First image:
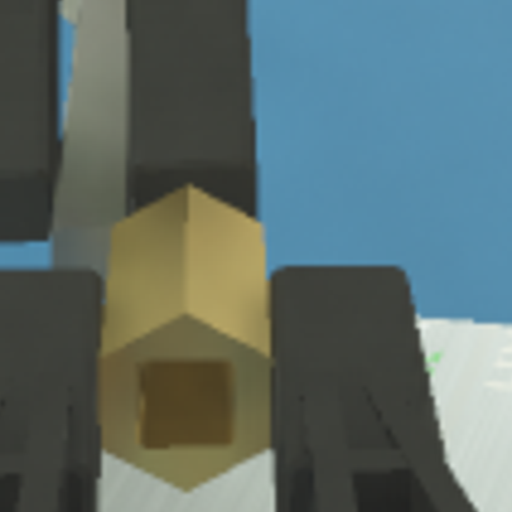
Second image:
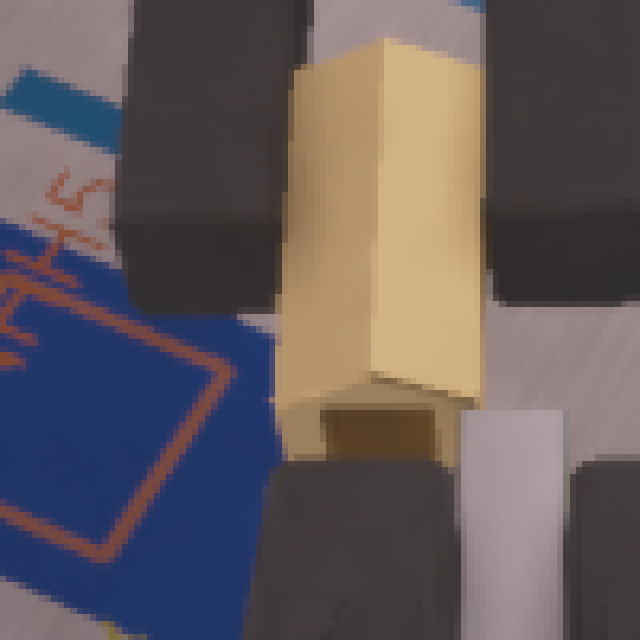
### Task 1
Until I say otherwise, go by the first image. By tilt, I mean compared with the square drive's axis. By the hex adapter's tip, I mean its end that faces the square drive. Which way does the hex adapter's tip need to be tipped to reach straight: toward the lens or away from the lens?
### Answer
Toward the lens, by 2.5°.
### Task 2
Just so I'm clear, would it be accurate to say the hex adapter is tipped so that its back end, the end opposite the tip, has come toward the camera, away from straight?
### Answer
Yes
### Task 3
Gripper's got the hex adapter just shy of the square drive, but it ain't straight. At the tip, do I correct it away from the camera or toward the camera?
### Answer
Toward
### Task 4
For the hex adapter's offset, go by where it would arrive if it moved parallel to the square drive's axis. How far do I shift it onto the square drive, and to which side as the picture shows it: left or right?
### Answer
7.8 mm to the left
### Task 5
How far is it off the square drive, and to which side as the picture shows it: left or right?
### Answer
7.8 mm to the right
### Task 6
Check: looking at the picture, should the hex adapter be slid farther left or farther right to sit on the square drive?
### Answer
Farther left
